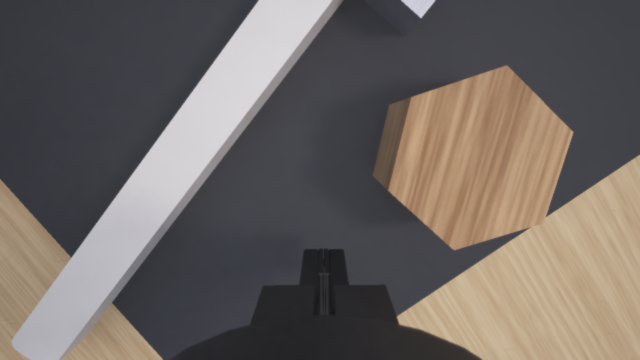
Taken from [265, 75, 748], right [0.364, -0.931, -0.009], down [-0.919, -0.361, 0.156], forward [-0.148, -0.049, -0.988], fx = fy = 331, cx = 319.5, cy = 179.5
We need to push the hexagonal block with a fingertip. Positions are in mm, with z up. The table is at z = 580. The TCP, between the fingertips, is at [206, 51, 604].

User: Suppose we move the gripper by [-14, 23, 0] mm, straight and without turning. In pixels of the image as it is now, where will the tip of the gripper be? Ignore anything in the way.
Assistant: [266, 276]

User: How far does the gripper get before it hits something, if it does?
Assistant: All the way

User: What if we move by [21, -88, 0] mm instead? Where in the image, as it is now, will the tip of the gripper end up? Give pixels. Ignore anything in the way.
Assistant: [517, 295]

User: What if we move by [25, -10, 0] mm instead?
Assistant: [364, 226]

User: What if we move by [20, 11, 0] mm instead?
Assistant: [317, 221]
